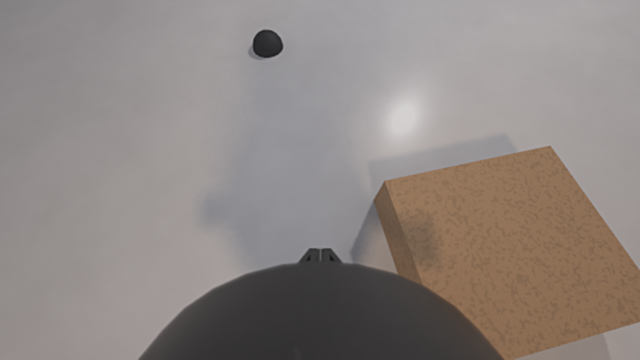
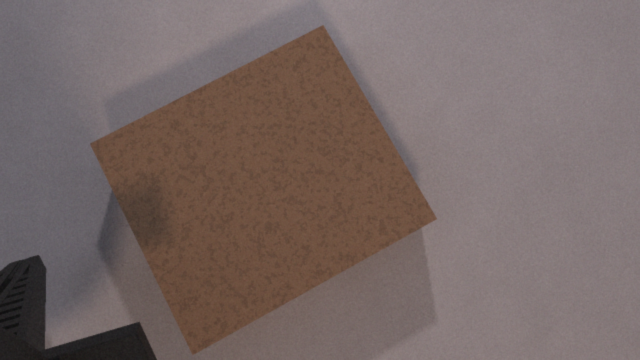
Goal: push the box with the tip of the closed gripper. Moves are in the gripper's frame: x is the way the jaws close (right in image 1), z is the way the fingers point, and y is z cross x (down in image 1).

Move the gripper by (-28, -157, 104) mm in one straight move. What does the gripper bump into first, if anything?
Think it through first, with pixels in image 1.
Path of the gripper's tip: (320, 254) to (287, 37)
Height above the table: 26 mm to 26 mm
Nothing is in the way.
Answer: Nothing

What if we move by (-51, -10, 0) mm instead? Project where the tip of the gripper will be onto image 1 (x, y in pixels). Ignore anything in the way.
(231, 238)

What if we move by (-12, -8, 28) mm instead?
(302, 224)

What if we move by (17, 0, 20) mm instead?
(346, 240)

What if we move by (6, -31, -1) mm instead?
(330, 202)

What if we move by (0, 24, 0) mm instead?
(320, 291)
